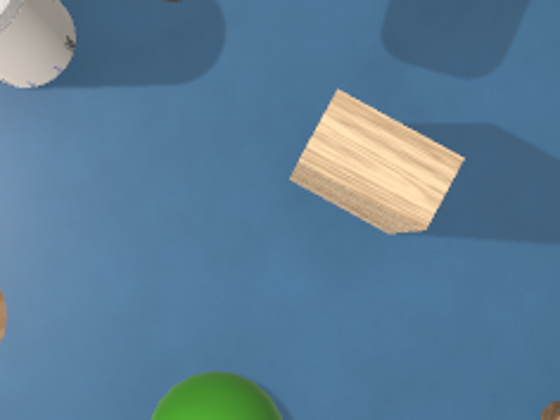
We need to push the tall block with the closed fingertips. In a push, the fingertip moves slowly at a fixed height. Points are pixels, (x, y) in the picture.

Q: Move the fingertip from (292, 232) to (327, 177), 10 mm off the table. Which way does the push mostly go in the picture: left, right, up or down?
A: up

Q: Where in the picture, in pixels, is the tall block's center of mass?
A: (366, 170)

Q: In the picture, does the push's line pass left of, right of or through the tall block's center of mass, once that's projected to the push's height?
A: Left of it

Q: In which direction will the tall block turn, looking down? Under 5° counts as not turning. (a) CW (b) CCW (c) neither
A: a
